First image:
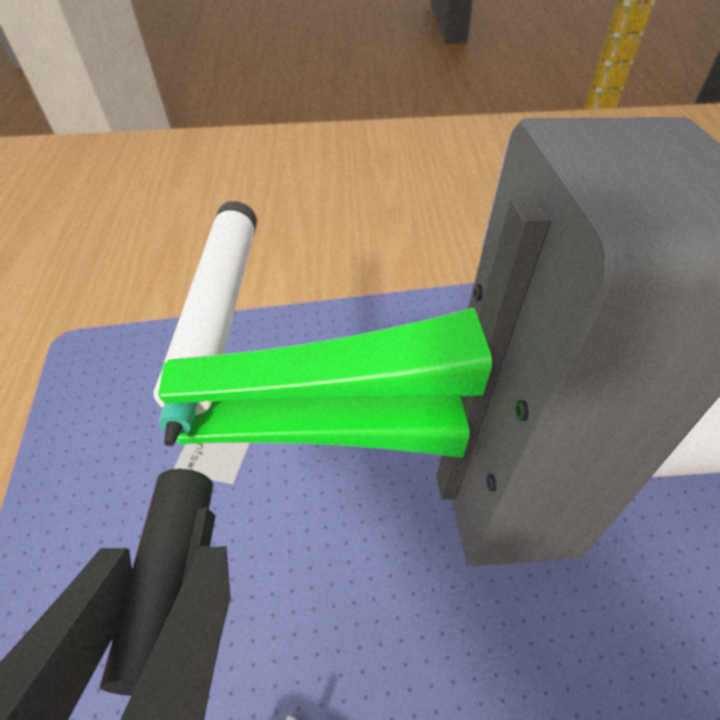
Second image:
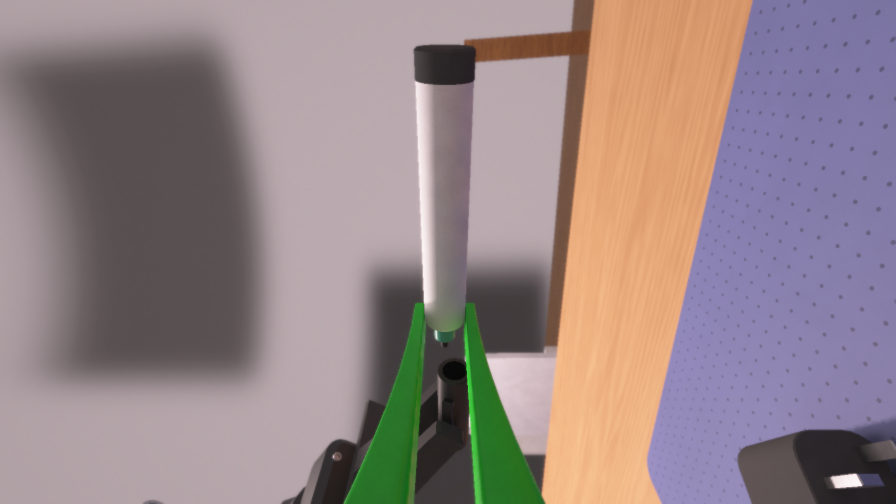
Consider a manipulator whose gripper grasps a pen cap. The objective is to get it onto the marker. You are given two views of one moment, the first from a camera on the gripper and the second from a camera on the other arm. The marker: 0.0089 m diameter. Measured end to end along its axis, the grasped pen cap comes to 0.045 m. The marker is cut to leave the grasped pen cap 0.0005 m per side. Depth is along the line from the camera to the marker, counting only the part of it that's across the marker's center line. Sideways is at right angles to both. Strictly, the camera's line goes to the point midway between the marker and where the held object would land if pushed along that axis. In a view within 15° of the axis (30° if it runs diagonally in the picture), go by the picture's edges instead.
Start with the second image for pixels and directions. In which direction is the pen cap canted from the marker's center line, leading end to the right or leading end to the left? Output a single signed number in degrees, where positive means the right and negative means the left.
0
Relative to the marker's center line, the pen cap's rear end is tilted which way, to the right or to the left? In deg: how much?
0 deg
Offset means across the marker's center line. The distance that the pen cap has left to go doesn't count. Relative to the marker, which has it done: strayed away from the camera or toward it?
toward
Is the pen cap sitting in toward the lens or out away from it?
in
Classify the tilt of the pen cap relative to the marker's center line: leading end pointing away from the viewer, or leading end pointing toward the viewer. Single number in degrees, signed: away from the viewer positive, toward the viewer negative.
1
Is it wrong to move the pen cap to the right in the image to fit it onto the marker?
Yes
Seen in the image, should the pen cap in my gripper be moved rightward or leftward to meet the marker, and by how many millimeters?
Leftward, 4.1 mm
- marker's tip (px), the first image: [169, 443]
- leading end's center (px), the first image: [185, 482]
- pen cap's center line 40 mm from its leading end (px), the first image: [144, 659]
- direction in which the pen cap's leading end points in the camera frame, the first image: [-0.02, -0.73, 0.68]
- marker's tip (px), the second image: [444, 345]
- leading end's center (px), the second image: [454, 370]
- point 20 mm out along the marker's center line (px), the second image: [444, 378]
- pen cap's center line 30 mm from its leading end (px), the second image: [453, 417]
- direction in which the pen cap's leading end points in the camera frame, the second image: [0.00, -0.85, -0.53]
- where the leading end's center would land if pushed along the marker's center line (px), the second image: [455, 355]
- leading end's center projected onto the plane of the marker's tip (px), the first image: [193, 452]
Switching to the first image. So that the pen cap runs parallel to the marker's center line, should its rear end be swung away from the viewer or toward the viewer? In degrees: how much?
away, 1 deg
